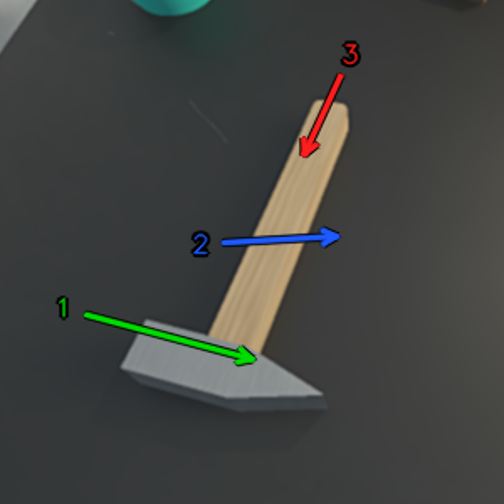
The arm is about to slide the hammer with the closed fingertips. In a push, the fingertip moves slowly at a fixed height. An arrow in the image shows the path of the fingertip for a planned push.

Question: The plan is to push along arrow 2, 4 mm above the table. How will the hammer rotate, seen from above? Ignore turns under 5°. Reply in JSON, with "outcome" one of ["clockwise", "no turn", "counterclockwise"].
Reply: {"outcome": "clockwise"}

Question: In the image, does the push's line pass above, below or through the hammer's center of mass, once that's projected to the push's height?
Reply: Above it

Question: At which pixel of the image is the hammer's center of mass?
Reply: (223, 352)

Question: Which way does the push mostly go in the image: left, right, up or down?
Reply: right
